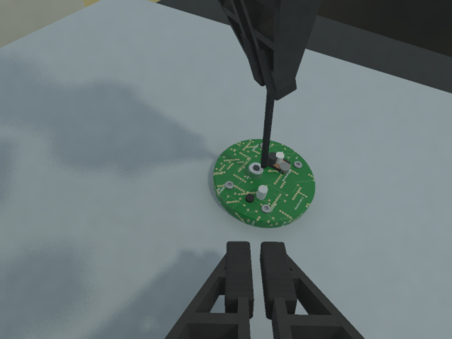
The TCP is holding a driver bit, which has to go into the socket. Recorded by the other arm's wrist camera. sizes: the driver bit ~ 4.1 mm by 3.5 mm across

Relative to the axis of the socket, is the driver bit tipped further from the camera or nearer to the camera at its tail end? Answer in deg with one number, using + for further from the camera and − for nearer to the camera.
3
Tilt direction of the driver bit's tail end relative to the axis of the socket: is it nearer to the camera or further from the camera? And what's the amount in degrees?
3 degrees further
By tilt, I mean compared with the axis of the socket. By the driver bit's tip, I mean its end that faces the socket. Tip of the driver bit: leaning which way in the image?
Right
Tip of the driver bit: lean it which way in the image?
Left
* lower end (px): [263, 166]
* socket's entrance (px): [256, 167]
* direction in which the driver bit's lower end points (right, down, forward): [0.04, 0.67, 0.74]
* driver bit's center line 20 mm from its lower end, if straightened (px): [270, 142]
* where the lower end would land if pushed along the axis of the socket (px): [262, 169]
